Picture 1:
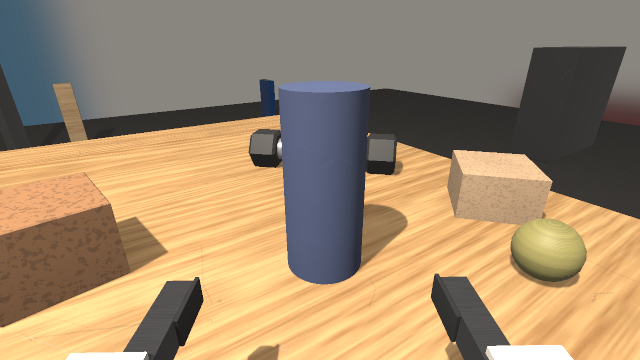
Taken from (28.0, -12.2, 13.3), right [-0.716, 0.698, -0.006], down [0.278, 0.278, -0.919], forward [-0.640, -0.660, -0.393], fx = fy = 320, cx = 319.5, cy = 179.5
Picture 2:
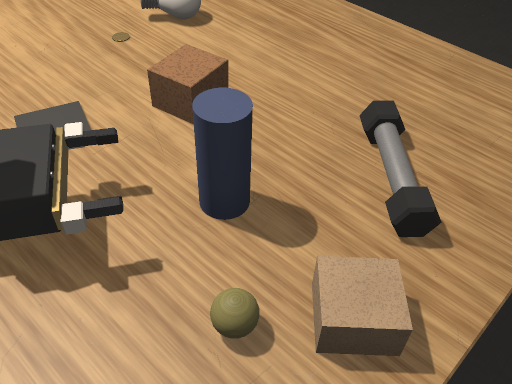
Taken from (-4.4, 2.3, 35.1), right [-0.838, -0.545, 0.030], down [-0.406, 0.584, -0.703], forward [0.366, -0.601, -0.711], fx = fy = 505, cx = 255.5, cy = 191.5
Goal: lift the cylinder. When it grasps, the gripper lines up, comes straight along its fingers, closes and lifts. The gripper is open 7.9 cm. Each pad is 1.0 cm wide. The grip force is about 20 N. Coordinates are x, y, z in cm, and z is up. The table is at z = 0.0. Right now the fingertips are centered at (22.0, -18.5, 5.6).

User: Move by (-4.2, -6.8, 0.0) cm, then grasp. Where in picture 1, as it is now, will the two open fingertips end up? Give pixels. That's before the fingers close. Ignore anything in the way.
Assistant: (217, 192) and (356, 190)

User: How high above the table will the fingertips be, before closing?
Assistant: 5.5 cm

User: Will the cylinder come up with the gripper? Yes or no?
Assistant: No

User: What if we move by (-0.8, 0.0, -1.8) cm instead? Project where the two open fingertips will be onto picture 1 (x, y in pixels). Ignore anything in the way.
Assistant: (228, 315) and (436, 312)

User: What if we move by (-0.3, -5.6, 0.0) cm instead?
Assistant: (152, 225) and (322, 222)
